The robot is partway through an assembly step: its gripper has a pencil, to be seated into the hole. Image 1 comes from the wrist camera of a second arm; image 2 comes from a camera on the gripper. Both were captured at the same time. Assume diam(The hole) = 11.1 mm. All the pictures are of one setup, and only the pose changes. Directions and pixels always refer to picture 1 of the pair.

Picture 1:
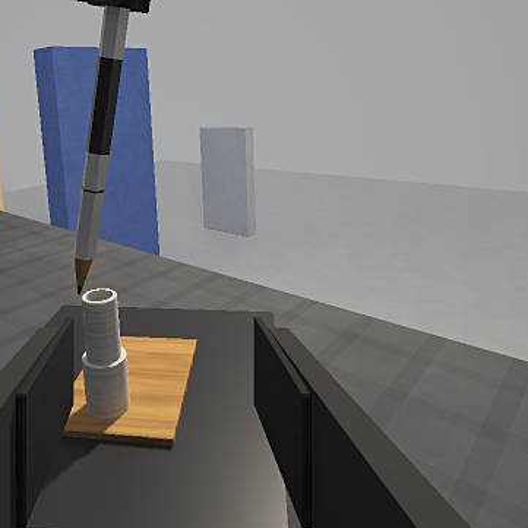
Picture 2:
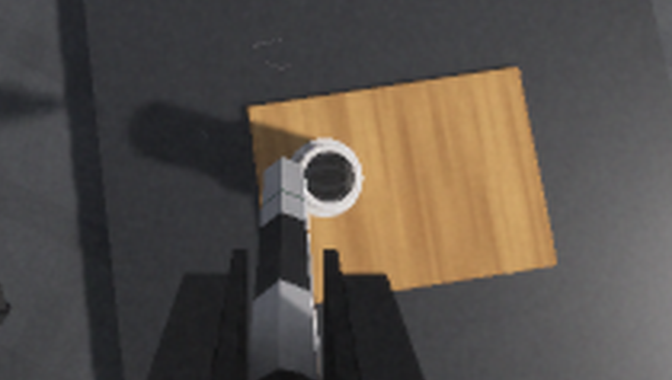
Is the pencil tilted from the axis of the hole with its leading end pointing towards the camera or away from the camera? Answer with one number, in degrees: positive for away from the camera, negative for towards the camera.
7
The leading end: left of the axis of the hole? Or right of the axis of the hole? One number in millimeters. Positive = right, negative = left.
-7.7
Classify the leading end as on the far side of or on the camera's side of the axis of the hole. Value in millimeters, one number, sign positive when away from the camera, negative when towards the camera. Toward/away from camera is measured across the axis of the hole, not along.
-6.5
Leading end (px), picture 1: (79, 294)
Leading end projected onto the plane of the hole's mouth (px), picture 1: (80, 305)

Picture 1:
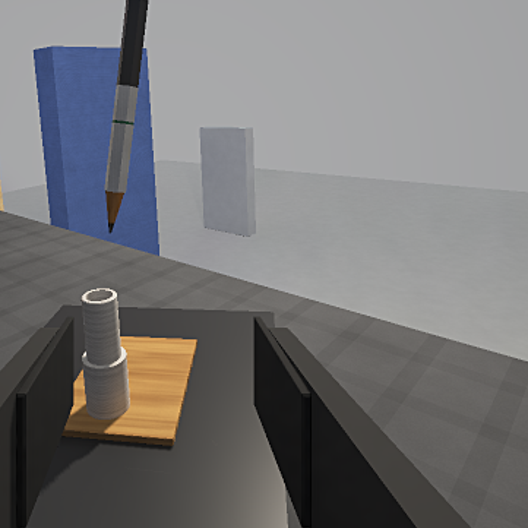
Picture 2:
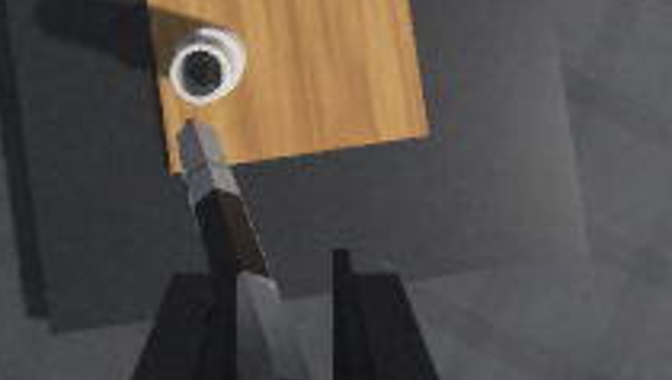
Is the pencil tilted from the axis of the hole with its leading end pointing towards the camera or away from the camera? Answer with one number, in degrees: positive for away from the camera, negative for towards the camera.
-5
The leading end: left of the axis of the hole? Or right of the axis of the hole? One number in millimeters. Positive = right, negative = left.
6.4
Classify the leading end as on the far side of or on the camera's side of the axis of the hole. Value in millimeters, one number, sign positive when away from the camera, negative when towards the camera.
-3.4
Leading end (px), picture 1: (110, 232)
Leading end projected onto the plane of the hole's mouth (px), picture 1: (115, 297)

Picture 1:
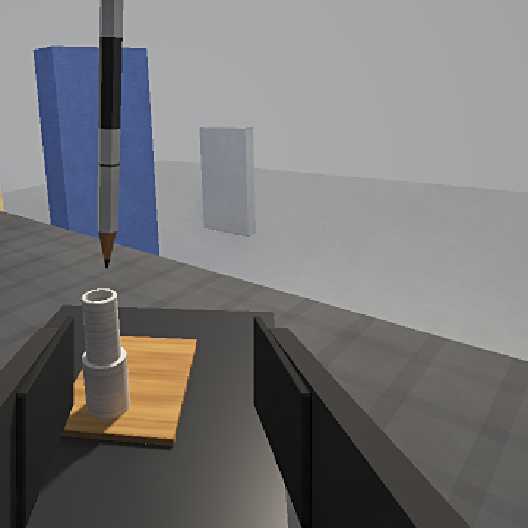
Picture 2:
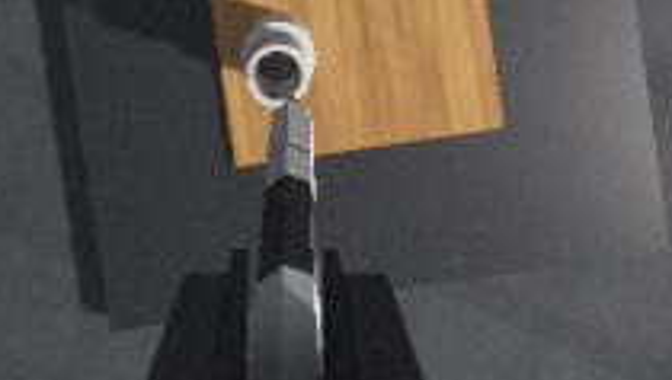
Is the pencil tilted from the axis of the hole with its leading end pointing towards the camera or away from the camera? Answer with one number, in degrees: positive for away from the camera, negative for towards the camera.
4
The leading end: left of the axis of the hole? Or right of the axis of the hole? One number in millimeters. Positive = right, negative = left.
4.0
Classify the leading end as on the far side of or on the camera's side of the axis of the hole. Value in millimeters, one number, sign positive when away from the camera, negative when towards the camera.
1.5
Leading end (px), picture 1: (106, 267)
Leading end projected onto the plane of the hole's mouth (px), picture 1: (108, 292)

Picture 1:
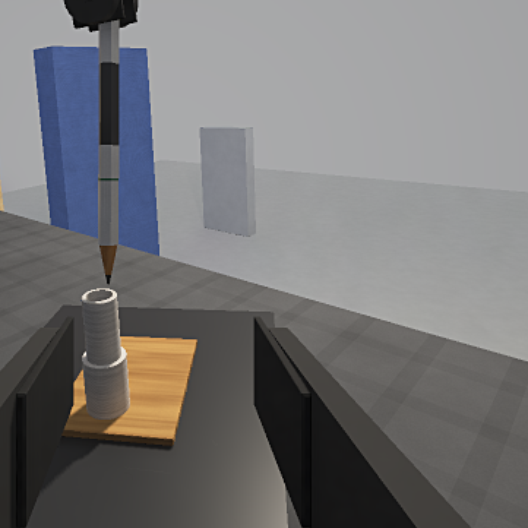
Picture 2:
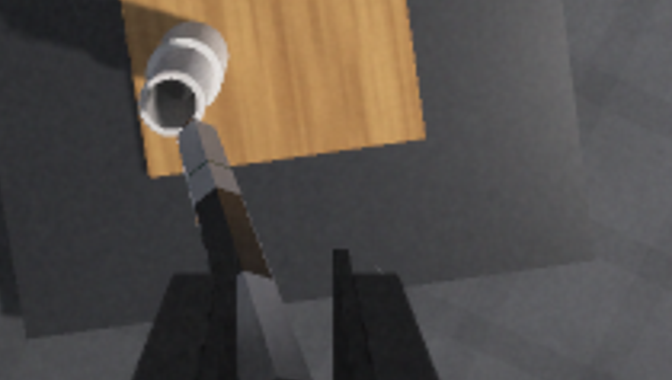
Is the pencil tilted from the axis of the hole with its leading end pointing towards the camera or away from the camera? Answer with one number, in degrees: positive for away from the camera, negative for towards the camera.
-9
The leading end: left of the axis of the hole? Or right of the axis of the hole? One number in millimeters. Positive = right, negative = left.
4.1
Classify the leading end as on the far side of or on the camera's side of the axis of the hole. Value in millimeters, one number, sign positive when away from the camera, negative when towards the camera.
2.9
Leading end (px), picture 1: (108, 284)
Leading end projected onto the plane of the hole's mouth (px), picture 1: (108, 291)

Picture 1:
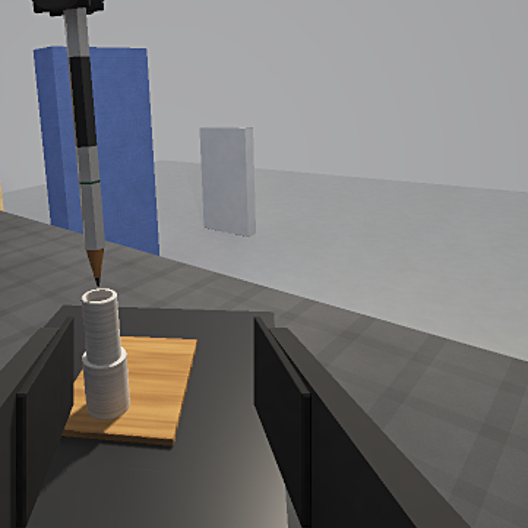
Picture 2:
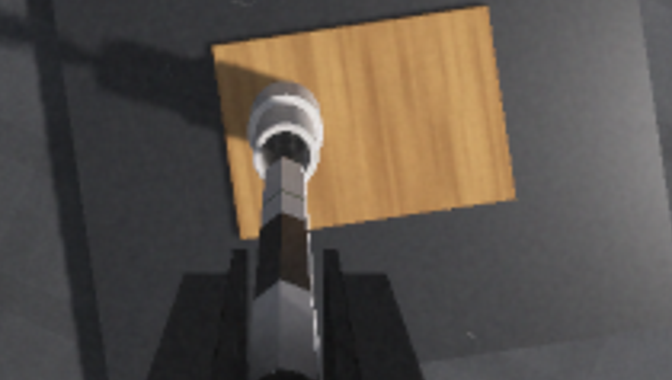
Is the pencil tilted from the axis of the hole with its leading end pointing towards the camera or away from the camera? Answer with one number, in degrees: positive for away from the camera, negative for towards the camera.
0
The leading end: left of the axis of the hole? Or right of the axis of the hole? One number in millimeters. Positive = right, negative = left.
0.0
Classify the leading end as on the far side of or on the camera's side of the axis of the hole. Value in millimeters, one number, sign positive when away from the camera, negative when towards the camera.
0.0
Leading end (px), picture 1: (98, 286)
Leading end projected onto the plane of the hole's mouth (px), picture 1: (99, 295)

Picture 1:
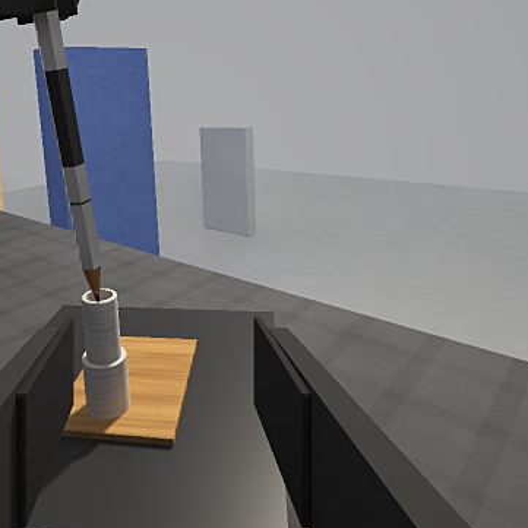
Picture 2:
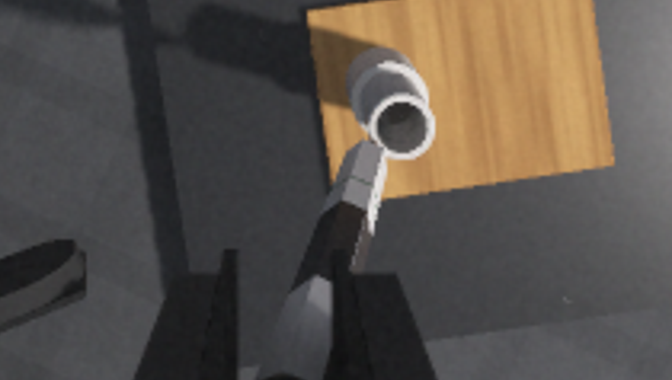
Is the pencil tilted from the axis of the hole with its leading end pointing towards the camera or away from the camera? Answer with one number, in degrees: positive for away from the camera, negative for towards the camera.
8
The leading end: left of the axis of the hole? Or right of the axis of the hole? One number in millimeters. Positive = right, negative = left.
-0.6
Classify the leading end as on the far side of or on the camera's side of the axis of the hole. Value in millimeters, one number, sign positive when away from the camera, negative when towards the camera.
-6.7
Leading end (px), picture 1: (98, 302)
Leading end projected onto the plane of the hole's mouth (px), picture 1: (98, 302)
